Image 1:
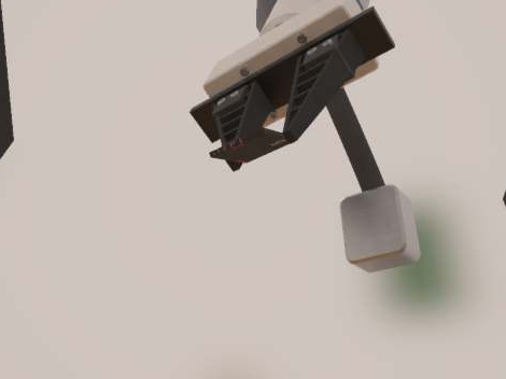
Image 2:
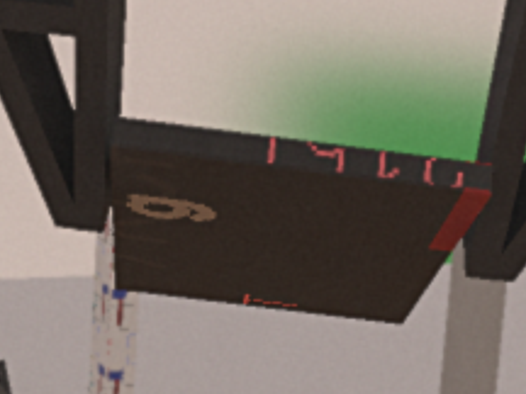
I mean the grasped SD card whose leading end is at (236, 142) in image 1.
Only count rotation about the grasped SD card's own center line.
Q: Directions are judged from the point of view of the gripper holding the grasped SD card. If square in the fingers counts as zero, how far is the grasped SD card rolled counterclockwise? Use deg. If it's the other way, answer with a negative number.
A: 1
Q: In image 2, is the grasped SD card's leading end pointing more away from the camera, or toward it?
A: away
